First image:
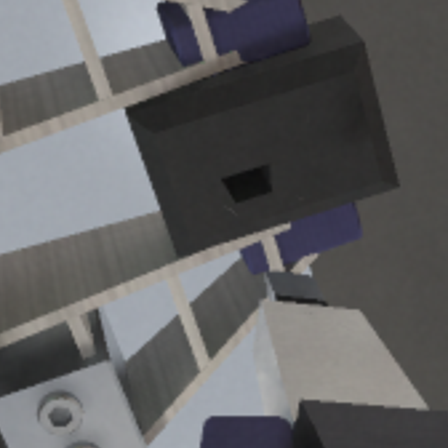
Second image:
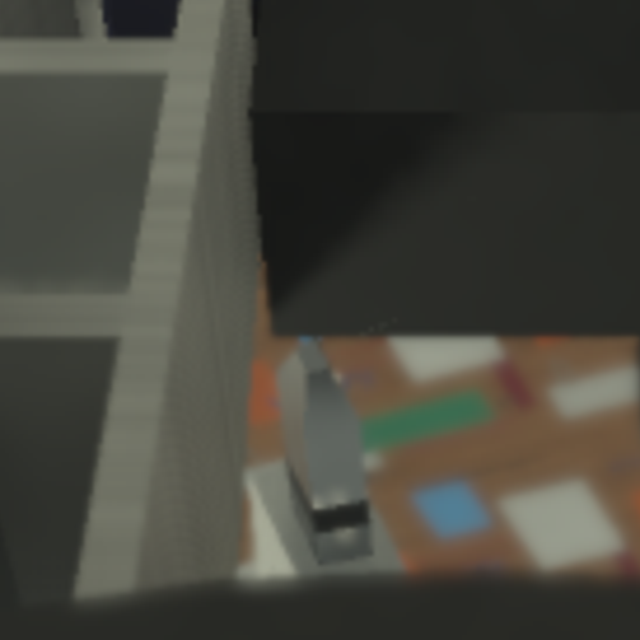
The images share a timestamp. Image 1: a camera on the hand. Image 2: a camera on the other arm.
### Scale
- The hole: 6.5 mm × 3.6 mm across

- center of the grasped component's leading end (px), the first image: [283, 276]
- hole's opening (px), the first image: [249, 184]
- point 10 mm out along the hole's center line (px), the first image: [261, 211]
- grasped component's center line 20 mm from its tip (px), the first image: [312, 344]
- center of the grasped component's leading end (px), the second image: [311, 357]
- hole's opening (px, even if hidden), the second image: [434, 183]
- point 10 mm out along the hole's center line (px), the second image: [437, 308]
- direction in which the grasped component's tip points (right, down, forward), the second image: [-0.02, -0.76, -0.65]
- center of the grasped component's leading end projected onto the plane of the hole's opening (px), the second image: [297, 182]
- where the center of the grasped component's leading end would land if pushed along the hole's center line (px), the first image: [265, 234]
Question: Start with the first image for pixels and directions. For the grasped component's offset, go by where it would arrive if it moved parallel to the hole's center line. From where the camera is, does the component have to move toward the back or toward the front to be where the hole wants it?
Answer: front
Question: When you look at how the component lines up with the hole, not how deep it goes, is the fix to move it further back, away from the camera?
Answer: No
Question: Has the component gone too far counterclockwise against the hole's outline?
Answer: No
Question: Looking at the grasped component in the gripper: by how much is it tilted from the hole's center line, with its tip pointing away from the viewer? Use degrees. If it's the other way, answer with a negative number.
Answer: 1
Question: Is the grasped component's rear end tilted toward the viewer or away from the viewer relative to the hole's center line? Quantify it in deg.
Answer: toward, 1°
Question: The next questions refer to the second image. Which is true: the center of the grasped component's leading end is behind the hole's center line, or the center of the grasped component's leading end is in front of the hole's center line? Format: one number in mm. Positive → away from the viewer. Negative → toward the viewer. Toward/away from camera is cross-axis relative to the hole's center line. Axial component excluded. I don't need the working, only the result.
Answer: 0.6
